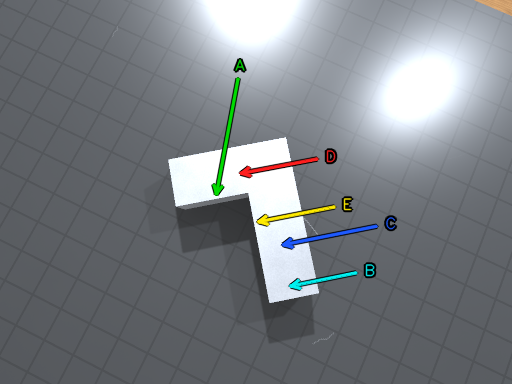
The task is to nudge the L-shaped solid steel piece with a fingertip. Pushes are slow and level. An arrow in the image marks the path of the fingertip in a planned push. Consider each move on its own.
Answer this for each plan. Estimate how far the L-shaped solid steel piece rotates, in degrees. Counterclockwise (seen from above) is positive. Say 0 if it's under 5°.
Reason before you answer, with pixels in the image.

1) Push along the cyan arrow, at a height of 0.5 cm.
Center of mass: (255, 205)
Path: (355, 272) to (291, 285)
Looking along the push, its line passes 5.1 cm left of the center of mass.
Pushing on the left turns it clockwise.
Answer: -21

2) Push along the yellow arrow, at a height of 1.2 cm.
Center of mass: (255, 205)
Path: (334, 206) to (258, 221)
Looking along the push, its line passes 1.0 cm left of the center of mass.
Pushing on the left turns it clockwise.
Answer: -13

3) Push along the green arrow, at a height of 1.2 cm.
Center of mass: (255, 205)
Path: (237, 79) to (216, 193)
Looking along the push, its line passes 2.4 cm right of the center of mass.
Pushing on the right turns it counterclockwise.
Answer: 27

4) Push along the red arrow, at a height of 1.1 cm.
Center of mass: (255, 205)
Path: (316, 159) to (241, 173)
Looking along the push, its line passes 2.1 cm right of the center of mass.
Pushing on the right turns it counterclockwise.
Answer: 37
